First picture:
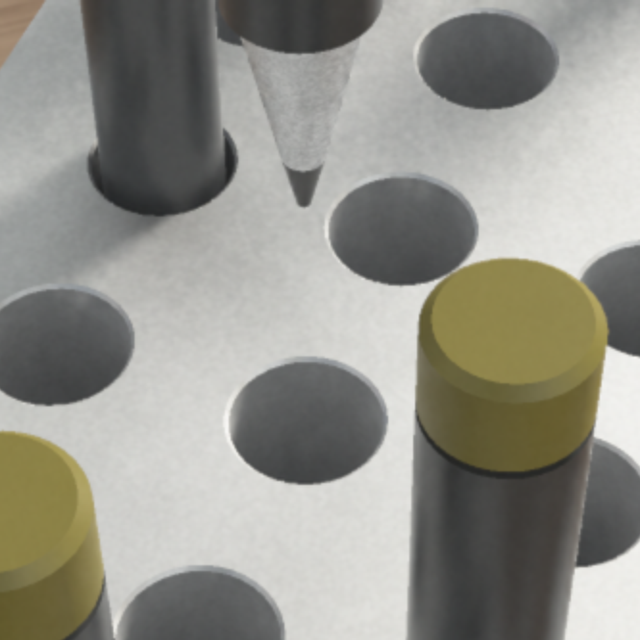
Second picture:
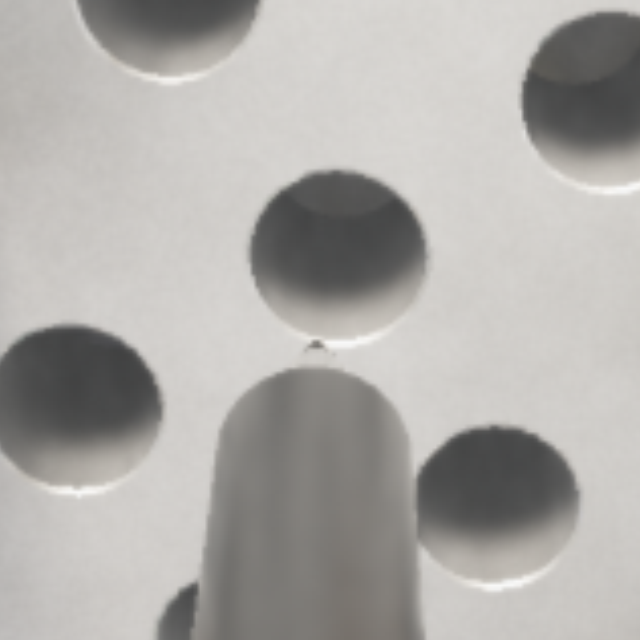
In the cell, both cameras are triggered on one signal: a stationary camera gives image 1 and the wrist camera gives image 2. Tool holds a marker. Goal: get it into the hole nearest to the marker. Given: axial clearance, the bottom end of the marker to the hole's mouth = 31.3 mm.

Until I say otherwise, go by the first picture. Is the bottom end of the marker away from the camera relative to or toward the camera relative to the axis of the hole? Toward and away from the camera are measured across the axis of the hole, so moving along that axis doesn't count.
away
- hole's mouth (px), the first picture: [306, 419]
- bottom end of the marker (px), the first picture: [303, 201]
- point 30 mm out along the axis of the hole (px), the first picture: [301, 227]
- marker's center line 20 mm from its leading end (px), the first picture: [301, 47]
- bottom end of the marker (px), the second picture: [316, 347]
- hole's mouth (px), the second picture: [338, 258]
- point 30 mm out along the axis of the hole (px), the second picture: [334, 359]
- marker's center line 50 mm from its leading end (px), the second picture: [310, 589]
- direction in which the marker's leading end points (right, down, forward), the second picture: [-0.09, -0.37, 0.92]
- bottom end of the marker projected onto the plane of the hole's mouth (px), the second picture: [322, 243]
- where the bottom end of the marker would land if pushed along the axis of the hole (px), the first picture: [308, 404]
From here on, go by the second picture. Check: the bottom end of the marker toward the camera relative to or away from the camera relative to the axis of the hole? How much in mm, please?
toward, 1.4 mm
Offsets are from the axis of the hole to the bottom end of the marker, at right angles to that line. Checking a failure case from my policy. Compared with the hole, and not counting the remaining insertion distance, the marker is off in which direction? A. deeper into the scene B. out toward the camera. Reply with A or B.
B
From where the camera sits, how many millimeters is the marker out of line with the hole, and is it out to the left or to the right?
1.5 mm, to the left
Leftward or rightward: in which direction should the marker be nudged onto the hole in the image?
Rightward
